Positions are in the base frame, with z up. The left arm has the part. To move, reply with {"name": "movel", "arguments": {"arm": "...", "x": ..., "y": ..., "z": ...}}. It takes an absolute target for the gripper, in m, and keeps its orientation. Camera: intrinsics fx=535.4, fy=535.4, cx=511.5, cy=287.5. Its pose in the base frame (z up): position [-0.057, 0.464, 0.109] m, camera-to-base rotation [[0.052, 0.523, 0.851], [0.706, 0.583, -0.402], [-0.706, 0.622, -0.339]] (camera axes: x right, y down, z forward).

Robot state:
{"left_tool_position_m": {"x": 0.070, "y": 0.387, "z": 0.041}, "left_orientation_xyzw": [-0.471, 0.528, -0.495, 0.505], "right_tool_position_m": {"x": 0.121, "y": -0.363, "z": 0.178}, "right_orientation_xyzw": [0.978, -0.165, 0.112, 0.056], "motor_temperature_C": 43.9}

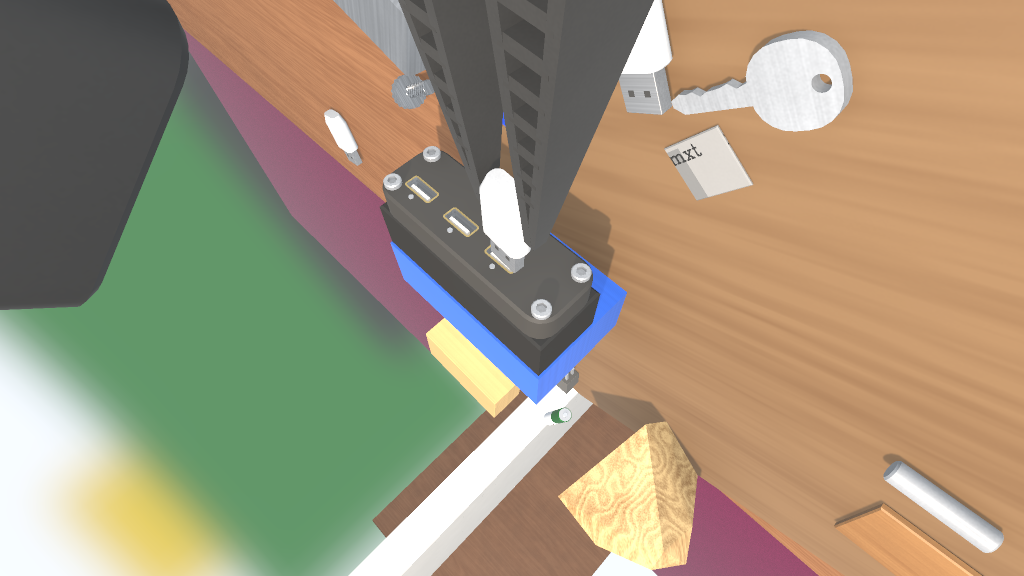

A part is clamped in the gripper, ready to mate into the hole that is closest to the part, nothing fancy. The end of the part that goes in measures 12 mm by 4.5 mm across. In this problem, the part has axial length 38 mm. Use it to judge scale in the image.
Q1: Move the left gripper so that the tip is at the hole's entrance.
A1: {"name": "movel", "arguments": {"arm": "left", "x": 0.075, "y": 0.383, "z": 0.039}}
